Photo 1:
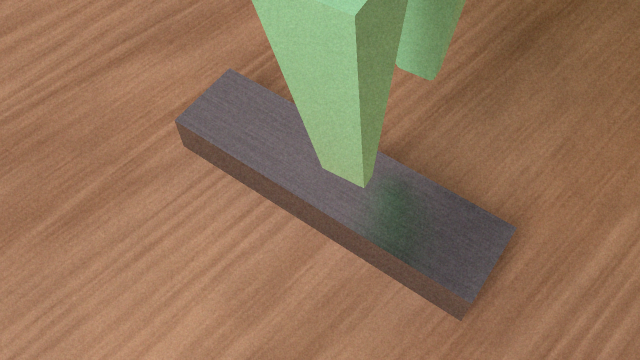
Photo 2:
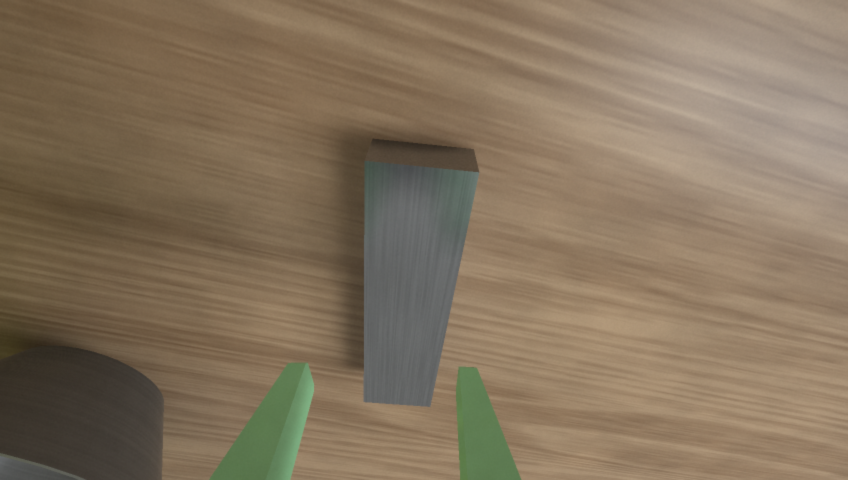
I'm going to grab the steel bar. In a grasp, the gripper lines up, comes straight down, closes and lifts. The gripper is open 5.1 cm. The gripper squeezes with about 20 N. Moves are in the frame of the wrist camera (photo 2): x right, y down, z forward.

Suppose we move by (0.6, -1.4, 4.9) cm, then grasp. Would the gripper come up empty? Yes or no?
No
